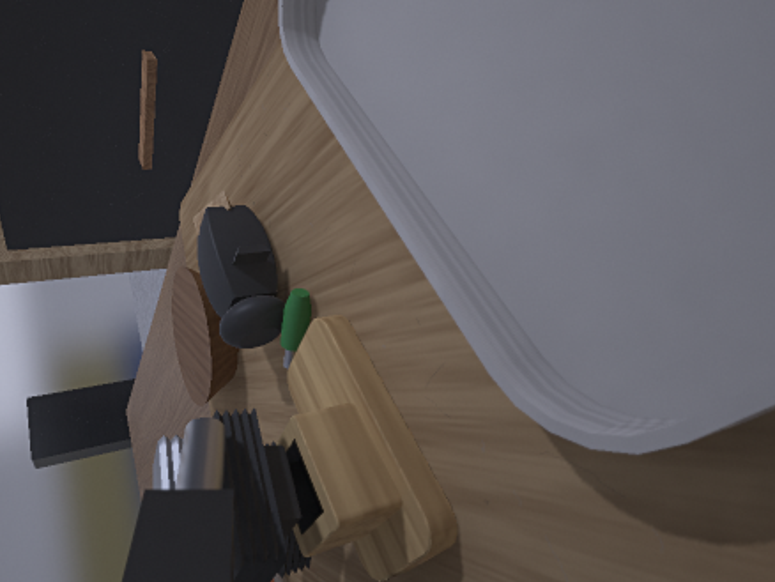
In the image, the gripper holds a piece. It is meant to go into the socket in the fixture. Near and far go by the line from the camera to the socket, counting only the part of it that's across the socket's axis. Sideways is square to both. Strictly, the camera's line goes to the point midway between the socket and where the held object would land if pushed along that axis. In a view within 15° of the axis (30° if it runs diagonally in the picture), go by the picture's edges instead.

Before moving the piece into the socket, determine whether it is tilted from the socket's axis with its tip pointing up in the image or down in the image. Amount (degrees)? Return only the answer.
down, 9°
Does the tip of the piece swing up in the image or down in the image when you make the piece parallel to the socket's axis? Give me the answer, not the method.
up
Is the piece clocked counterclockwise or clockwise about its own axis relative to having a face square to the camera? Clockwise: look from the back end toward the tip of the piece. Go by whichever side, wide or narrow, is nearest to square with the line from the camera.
counterclockwise
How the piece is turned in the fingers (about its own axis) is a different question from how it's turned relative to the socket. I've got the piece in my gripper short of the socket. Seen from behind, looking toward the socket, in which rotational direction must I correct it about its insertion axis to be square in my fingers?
Counter-clockwise
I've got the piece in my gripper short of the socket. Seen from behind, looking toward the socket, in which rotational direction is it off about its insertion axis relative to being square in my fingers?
Clockwise
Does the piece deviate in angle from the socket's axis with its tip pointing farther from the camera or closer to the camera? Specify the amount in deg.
closer, 1°
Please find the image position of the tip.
[283, 495]
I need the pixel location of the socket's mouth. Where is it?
[298, 487]
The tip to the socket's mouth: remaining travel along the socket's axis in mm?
4.2 mm
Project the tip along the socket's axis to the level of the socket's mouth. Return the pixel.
[296, 491]
